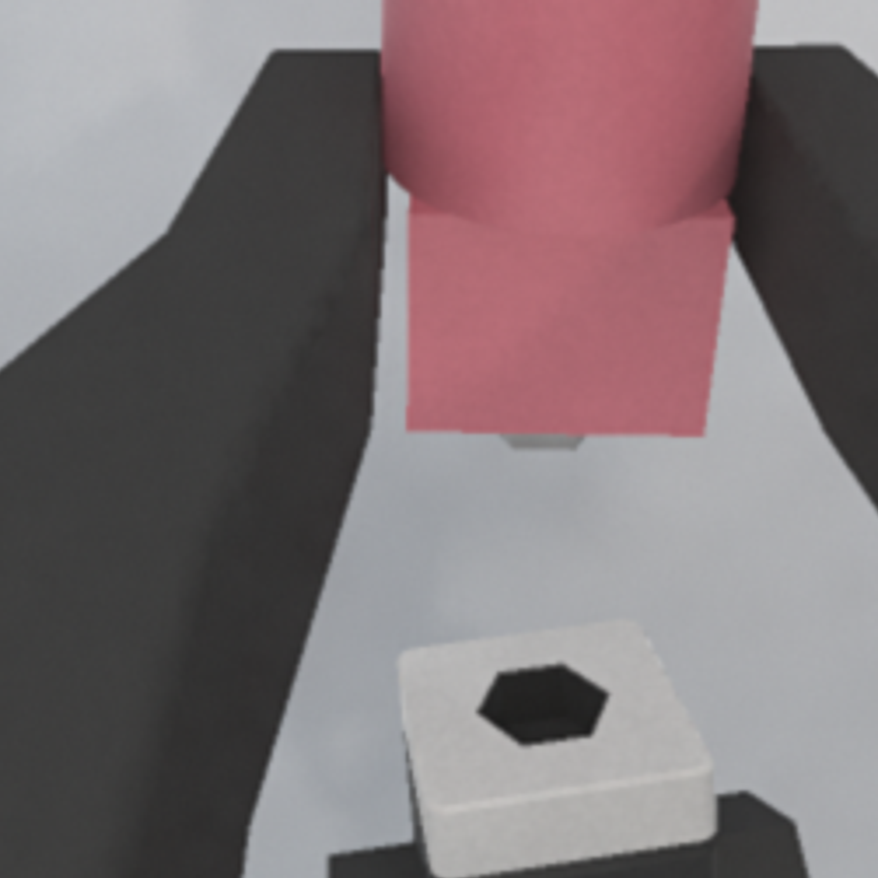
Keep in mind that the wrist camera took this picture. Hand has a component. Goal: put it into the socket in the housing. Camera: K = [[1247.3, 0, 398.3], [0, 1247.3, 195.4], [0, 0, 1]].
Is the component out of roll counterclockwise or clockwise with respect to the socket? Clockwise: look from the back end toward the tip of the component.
clockwise
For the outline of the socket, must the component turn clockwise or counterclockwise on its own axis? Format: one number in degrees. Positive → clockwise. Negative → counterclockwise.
-8.4
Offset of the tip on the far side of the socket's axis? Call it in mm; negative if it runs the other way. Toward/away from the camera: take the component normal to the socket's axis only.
-4.6
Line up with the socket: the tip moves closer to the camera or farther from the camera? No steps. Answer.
farther
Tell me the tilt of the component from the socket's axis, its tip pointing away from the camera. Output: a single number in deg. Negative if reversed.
11.6
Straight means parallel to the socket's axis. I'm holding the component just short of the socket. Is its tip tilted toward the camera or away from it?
Away from the camera.
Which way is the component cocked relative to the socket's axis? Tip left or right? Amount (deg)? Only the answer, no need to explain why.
5.6° left
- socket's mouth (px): x=543, y=702
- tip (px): x=539, y=417
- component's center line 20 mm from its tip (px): x=555, y=178
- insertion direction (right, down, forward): [0.08, 0.97, 0.24]
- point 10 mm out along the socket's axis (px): x=537, y=598
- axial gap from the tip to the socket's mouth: 28.2 mm
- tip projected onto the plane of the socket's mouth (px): x=557, y=738
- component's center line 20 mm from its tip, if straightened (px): x=525, y=160
